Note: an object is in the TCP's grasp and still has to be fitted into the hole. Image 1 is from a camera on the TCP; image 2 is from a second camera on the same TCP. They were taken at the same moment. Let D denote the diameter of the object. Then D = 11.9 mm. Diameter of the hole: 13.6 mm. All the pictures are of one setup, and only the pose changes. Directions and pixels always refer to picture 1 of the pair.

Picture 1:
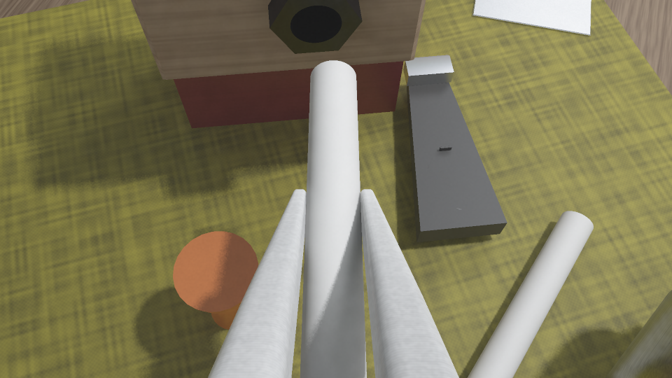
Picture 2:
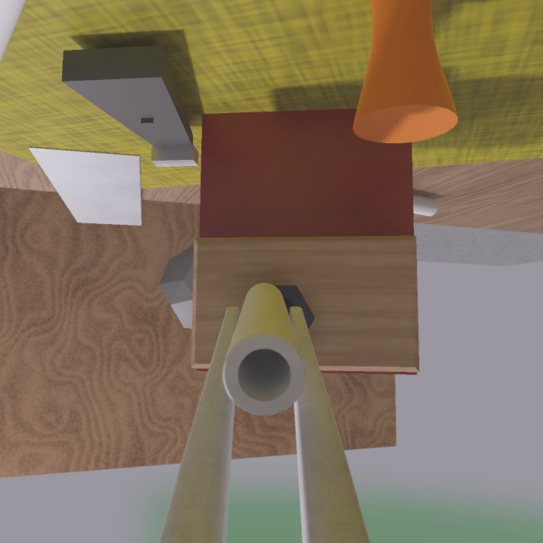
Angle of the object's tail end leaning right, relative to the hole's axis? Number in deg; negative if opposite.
-5
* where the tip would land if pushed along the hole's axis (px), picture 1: [327, 35]
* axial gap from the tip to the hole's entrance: 14.5 mm

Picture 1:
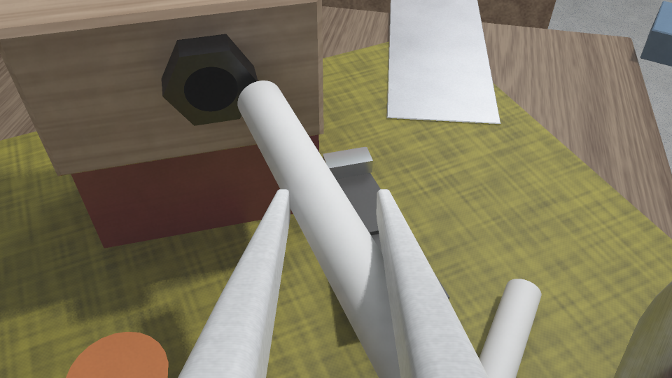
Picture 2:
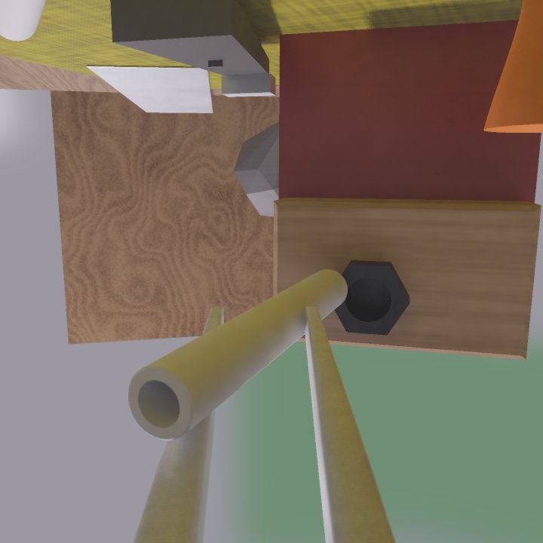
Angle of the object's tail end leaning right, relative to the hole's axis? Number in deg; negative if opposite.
10
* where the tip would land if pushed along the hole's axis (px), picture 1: [258, 94]
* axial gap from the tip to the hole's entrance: 2.6 mm

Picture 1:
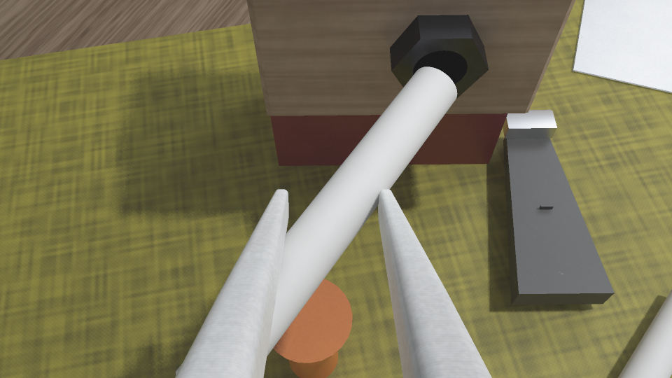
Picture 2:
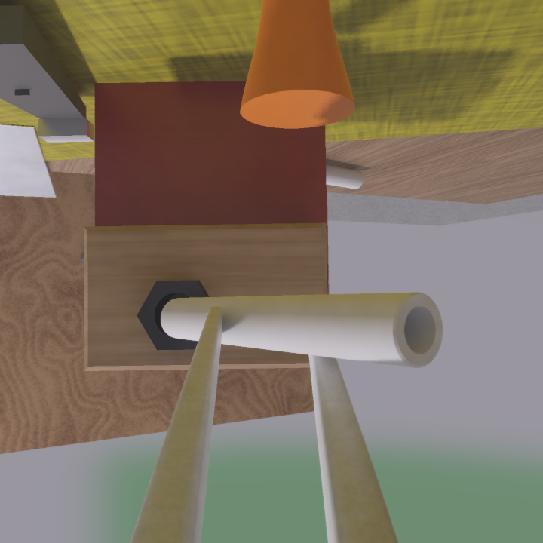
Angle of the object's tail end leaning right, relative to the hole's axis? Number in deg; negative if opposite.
-34
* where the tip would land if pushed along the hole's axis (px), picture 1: [433, 68]
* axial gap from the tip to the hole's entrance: 5.8 mm

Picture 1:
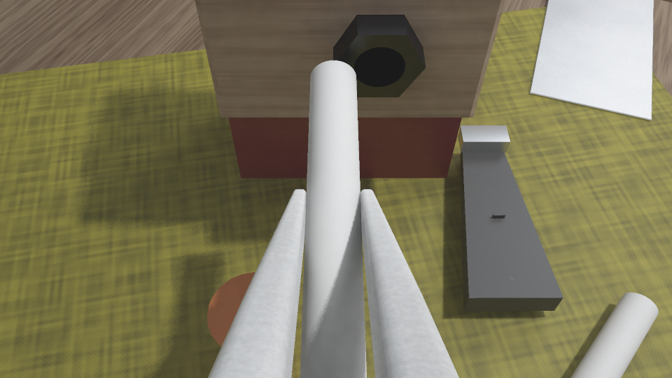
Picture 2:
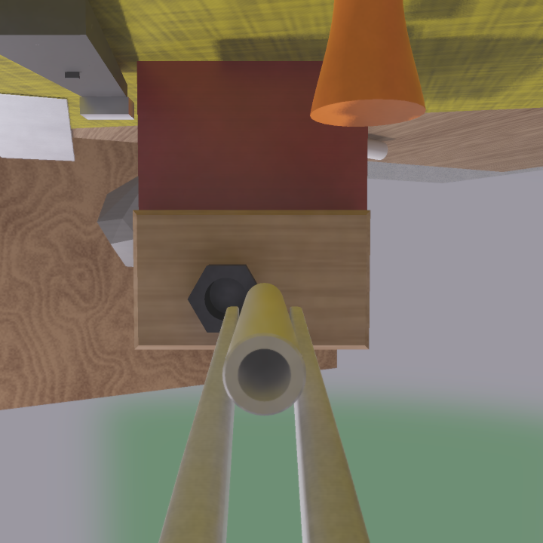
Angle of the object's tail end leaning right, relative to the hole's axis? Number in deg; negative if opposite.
0
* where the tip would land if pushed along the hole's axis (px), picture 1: [333, 66]
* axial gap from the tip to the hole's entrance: 4.5 mm
